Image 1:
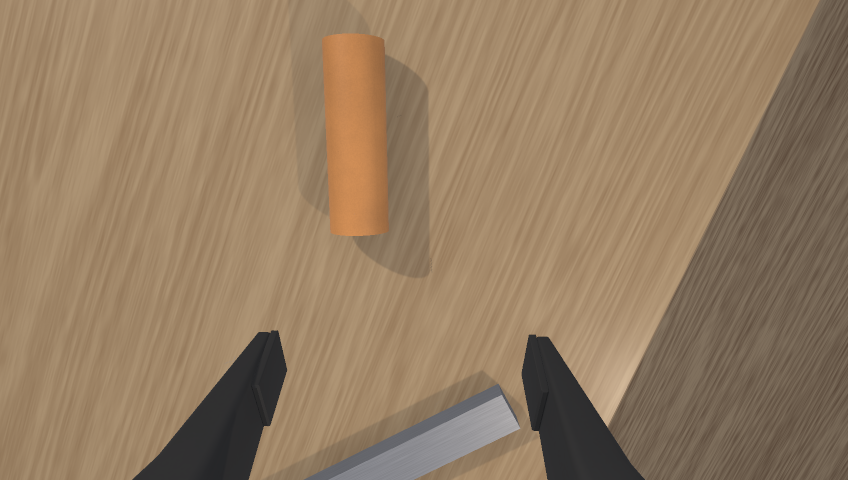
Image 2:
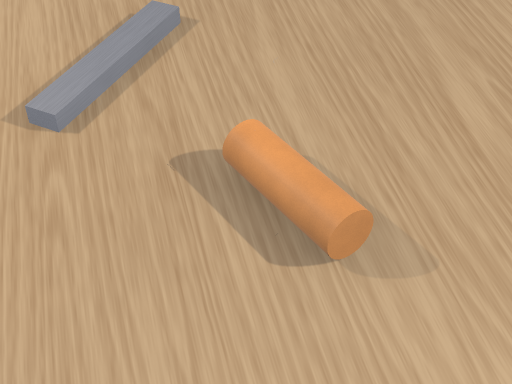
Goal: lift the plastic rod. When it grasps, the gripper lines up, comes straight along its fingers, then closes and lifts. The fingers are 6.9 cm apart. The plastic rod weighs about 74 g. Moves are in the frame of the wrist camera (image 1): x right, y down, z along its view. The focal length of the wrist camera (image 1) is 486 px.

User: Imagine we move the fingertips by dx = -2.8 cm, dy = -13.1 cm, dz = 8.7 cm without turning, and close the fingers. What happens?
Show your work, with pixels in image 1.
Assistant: Open fingertips: (277, 26) and (426, 28)
Their height above the table: 4.3 cm
Way in: clear.
Between the pads: nothing. They close 0.8 cm short of it.
Answer: The fingers miss it, and close on air.

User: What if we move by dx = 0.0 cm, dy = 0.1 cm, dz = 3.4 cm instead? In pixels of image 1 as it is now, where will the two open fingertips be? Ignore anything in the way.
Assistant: (310, 330) and (504, 333)

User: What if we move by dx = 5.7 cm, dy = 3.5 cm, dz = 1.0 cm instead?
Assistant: (477, 455) and (702, 459)

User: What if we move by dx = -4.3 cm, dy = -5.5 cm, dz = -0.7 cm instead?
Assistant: (116, 154) and (369, 158)

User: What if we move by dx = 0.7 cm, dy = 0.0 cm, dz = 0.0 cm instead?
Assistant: (307, 350) and (548, 354)

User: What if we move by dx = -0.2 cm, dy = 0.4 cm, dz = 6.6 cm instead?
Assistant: (323, 323) and (486, 325)

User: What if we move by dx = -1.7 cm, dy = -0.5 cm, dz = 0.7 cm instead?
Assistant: (231, 329) and (461, 333)

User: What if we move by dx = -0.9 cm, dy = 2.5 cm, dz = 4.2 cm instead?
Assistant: (291, 392) and (477, 395)
